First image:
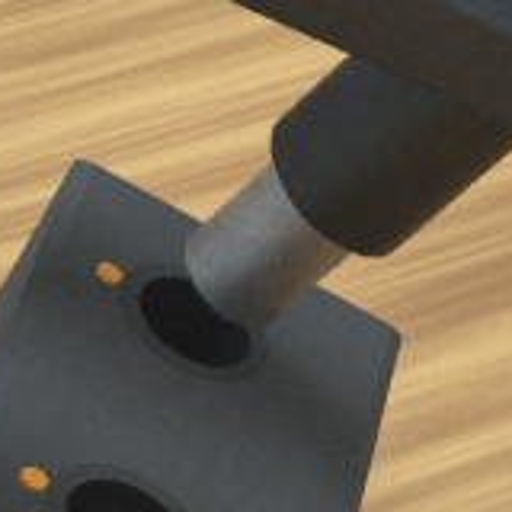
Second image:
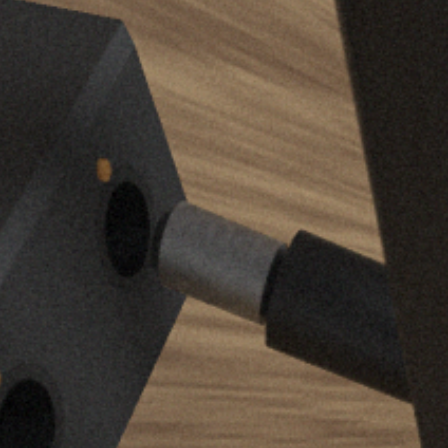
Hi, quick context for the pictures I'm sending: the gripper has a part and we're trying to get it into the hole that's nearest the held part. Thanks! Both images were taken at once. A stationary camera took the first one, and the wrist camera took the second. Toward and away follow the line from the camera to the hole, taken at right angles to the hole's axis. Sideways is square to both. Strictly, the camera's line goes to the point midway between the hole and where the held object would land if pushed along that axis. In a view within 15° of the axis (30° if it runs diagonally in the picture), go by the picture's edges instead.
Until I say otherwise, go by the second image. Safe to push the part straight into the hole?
No. Swing the part's tail end 9.9° up in the image and 8.8° closer to the camera, pivoting on its tip. Then push it straight in.
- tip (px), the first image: (220, 288)
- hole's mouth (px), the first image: (195, 322)
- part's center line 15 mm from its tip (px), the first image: (345, 177)
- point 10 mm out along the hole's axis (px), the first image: (252, 231)
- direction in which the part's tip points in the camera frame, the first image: [-0.67, 0.47, 0.58]
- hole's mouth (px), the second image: (127, 230)
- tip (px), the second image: (162, 239)
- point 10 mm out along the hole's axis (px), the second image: (214, 249)
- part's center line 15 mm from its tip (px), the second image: (293, 293)
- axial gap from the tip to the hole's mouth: 4.0 mm
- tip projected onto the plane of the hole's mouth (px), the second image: (128, 232)
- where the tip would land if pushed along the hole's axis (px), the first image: (198, 323)
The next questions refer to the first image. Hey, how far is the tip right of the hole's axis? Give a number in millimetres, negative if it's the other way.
+0.2
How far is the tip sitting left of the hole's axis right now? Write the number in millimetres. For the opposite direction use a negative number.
-0.2
